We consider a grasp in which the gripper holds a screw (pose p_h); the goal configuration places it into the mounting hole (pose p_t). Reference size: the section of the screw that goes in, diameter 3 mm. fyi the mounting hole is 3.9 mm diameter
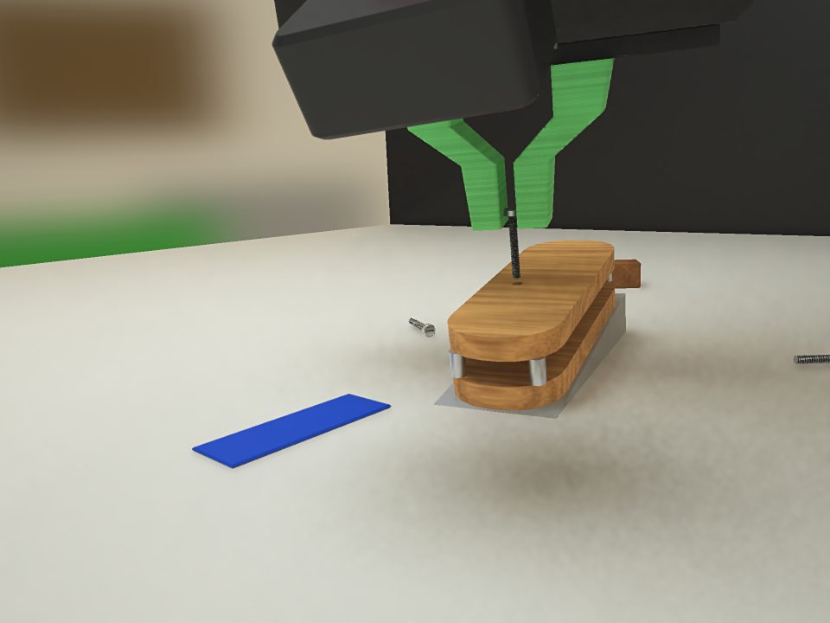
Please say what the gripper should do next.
It's lined up and straight, so push it straight in.
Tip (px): (516, 278)
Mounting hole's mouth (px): (517, 283)
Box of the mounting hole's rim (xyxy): [511, 281, 522, 285]
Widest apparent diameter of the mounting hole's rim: 11 px
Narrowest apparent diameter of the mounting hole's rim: 3 px
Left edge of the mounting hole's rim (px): (511, 284)
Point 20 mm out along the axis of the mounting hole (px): (513, 228)
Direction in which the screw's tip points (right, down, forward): [0.12, 0.94, 0.33]
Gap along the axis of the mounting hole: 2.2 mm
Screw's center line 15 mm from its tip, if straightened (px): (513, 236)
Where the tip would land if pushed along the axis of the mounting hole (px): (516, 283)
